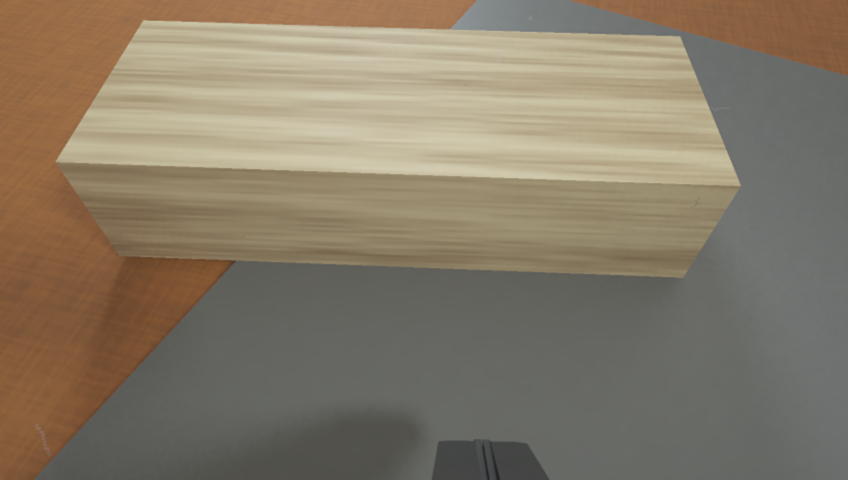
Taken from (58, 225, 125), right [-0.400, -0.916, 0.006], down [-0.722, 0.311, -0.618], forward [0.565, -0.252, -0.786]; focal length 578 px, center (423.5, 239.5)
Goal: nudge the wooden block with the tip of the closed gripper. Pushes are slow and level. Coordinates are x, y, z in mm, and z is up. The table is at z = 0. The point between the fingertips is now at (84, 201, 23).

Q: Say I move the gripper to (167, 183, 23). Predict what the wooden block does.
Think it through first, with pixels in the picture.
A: The push goes from (481, 451) to (400, 133).
In the picture, it goes mostly up.
The center of mass is at (403, 144). Projected to the push's height, it's at (403, 127).
The push's line passes through the center of mass.
Pushing up, through the center of mass, slides it with almost no turn.
Answer: It slides along with almost no turn.

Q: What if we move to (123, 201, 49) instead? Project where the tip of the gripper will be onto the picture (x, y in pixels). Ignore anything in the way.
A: (394, 203)

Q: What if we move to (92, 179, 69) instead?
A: (636, 215)

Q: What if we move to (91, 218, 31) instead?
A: (377, 441)

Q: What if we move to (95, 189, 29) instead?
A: (515, 360)
